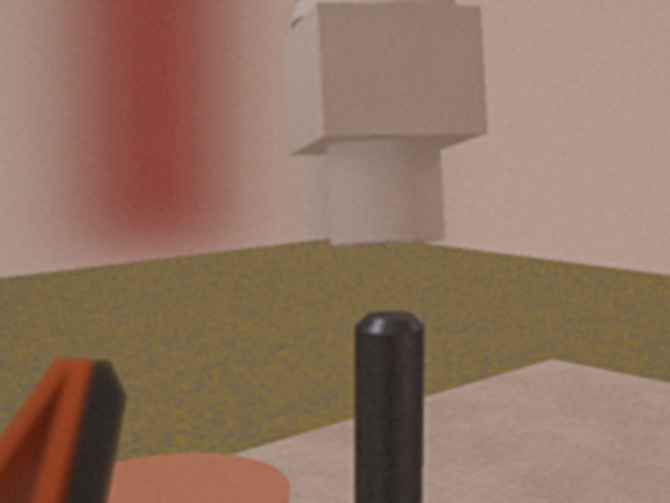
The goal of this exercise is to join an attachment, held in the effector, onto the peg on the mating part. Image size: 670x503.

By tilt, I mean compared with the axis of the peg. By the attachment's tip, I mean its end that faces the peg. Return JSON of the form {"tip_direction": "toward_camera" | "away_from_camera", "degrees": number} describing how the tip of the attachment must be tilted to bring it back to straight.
{"tip_direction": "away_from_camera", "degrees": 8.6}
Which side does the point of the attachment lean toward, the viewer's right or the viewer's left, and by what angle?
The viewer's right, 3.5°
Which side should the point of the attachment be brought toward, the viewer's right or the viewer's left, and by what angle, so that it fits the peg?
The viewer's left, 3.5°
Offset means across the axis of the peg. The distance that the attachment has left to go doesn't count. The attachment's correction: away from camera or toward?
Toward the camera.
